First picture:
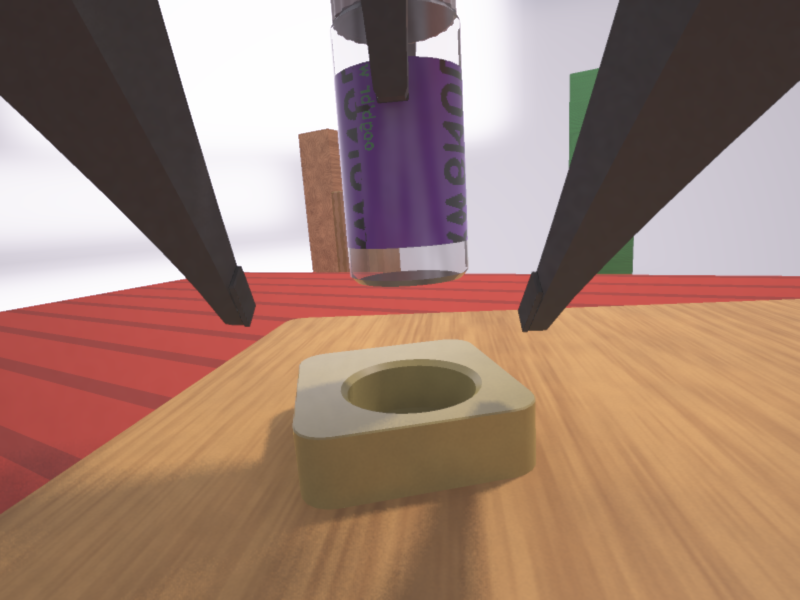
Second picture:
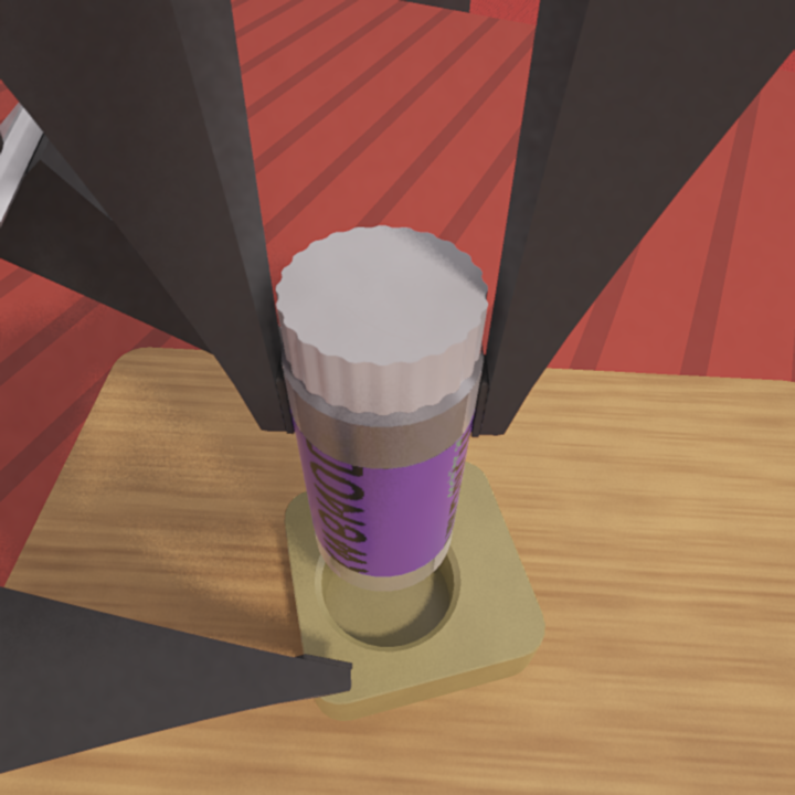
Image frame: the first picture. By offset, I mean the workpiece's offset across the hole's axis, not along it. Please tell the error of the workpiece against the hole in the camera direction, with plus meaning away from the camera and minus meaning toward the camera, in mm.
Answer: -1 mm
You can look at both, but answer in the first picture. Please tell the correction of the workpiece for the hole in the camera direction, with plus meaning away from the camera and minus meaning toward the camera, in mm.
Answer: +1 mm
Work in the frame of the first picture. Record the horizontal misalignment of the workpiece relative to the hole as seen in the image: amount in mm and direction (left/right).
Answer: 2 mm right
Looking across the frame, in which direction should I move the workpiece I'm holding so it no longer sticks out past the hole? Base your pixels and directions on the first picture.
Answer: To the left.
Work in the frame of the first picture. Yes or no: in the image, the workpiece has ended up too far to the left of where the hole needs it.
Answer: No
